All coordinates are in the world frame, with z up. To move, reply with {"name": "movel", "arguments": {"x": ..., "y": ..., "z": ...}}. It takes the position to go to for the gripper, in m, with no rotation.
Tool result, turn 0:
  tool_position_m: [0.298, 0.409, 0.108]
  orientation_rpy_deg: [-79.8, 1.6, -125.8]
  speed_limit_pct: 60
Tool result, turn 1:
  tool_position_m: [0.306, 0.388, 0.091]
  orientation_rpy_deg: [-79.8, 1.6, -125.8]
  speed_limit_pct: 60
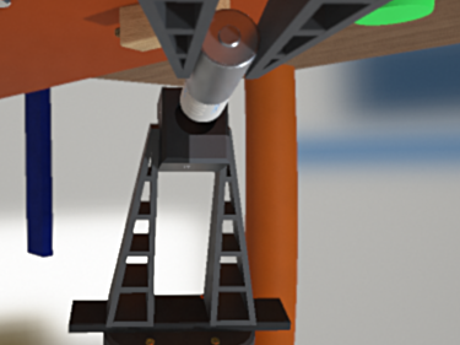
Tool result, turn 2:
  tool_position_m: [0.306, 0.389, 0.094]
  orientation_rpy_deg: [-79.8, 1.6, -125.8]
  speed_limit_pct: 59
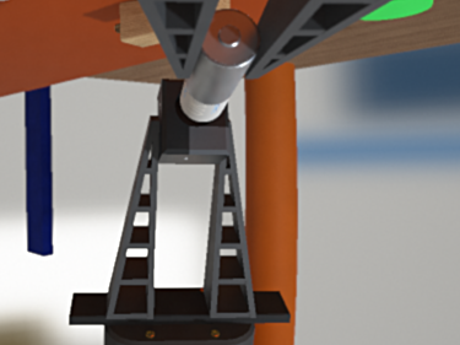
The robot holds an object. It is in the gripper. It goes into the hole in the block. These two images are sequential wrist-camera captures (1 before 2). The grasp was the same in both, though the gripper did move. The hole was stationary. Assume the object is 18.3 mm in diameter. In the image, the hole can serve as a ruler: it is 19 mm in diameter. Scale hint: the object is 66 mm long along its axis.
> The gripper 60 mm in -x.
{"name": "movel", "arguments": {"x": 0.246, "y": 0.389, "z": 0.094}}
